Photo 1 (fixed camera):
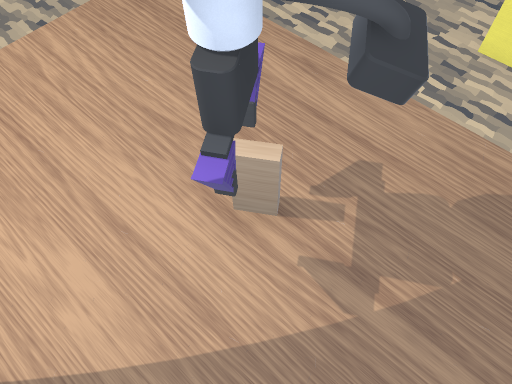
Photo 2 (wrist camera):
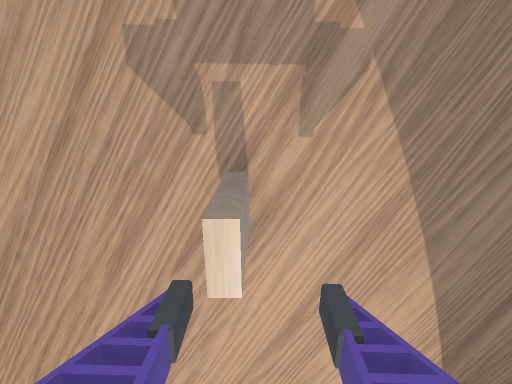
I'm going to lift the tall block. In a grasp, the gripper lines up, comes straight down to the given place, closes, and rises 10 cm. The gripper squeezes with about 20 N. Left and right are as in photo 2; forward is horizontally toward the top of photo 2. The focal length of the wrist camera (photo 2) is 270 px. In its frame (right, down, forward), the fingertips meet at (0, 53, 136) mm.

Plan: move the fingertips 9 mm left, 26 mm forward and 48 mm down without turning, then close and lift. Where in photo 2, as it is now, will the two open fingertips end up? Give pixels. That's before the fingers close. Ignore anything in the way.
(194, 210) and (293, 212)

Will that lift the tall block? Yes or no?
Yes
